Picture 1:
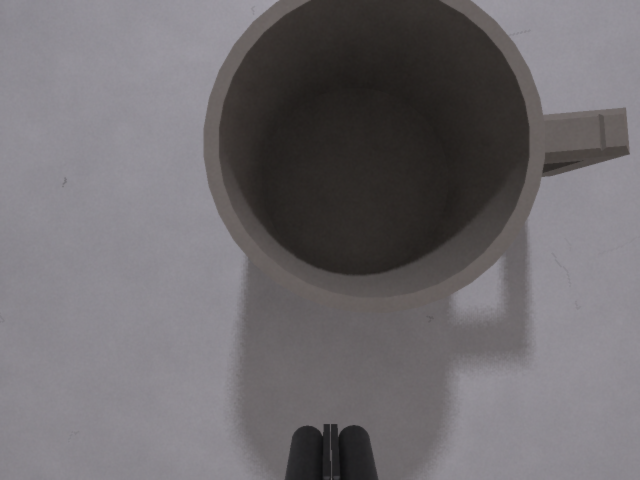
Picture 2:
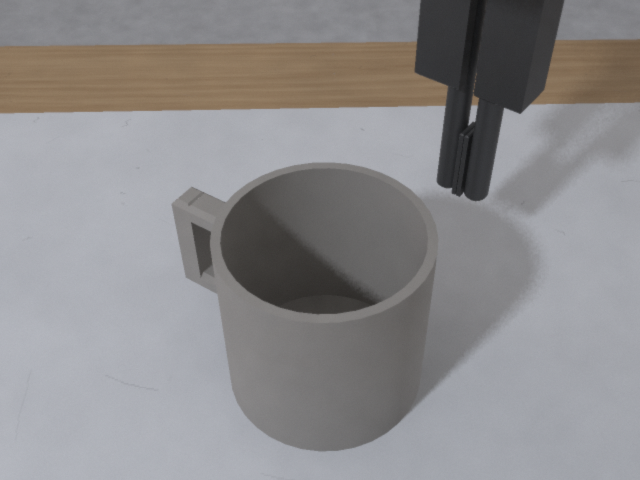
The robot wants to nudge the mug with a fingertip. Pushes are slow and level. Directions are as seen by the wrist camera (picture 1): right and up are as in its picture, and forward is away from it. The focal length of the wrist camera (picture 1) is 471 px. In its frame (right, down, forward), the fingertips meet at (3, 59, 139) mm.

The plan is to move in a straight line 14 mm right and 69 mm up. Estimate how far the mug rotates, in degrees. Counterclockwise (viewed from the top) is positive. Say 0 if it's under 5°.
0
